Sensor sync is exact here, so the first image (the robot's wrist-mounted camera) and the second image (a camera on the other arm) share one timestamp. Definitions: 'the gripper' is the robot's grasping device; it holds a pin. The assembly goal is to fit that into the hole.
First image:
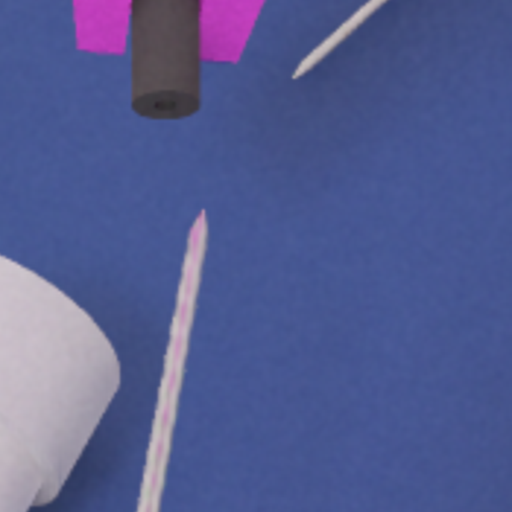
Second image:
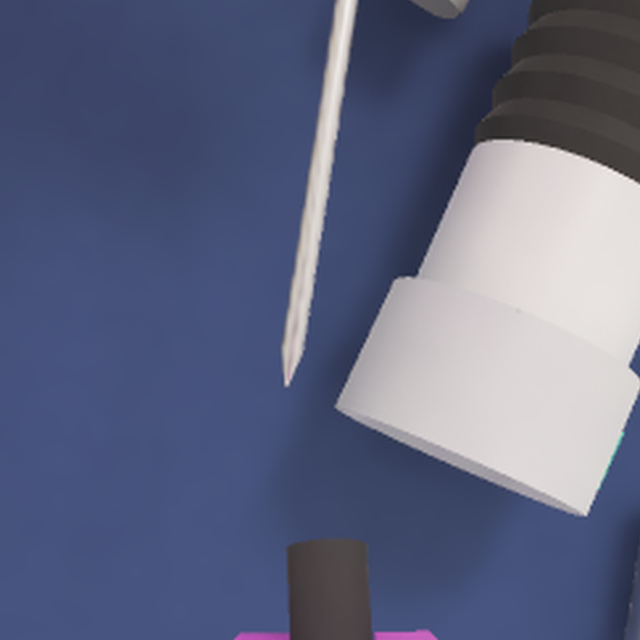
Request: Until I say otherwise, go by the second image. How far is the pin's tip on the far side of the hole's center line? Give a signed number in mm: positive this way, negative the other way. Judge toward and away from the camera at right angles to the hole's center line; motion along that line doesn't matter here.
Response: -7
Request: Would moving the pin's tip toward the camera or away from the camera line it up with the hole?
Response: Away
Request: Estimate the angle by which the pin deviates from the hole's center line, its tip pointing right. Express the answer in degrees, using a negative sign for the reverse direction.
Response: -12
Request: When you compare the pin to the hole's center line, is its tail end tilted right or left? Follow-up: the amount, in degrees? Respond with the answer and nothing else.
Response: Right, 12°
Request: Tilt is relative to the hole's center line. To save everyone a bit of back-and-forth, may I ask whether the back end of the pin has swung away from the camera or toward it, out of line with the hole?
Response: Toward
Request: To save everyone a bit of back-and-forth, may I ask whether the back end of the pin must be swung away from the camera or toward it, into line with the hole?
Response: Away
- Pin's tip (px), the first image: (203, 210)
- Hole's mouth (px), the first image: (166, 105)
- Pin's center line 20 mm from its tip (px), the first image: (176, 358)
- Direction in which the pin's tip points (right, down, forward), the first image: [0.17, -0.90, 0.41]
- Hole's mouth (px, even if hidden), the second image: (326, 546)
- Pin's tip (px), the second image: (286, 385)
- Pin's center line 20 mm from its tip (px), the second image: (317, 185)
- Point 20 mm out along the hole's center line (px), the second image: (317, 364)
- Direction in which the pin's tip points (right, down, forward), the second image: [-0.16, 0.98, 0.07]
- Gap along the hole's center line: 15 mm
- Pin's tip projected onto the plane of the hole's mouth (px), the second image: (292, 535)
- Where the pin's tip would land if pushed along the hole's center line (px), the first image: (201, 81)
